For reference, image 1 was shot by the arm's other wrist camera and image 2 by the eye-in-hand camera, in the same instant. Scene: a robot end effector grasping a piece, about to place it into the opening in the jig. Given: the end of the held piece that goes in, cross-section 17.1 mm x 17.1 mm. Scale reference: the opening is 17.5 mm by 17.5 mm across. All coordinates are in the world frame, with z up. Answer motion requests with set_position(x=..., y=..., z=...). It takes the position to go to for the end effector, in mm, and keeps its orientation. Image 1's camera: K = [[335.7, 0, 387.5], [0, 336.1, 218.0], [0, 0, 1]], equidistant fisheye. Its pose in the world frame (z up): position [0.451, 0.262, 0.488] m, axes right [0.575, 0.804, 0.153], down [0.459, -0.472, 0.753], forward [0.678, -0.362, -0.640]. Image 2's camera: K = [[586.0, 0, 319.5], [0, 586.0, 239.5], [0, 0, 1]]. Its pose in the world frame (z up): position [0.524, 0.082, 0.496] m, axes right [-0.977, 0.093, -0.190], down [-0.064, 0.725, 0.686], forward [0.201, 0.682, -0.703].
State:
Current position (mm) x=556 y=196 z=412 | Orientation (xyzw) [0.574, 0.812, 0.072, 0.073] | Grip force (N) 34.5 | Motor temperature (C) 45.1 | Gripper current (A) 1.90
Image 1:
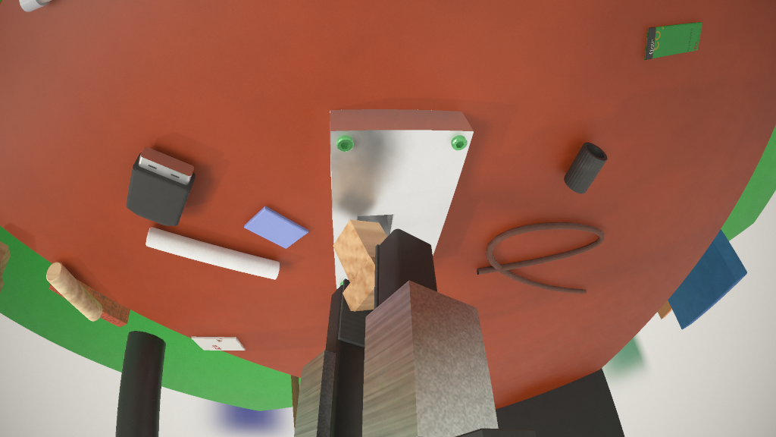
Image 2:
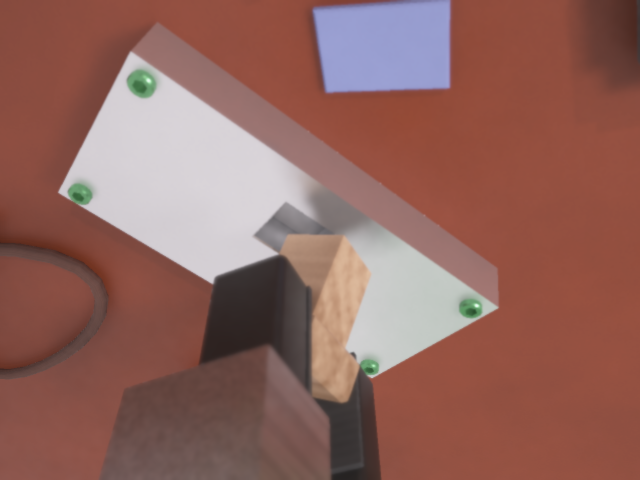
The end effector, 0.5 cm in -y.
set_position(x=556, y=191, z=412)

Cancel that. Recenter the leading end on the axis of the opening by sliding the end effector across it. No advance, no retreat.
set_position(x=568, y=199, z=412)
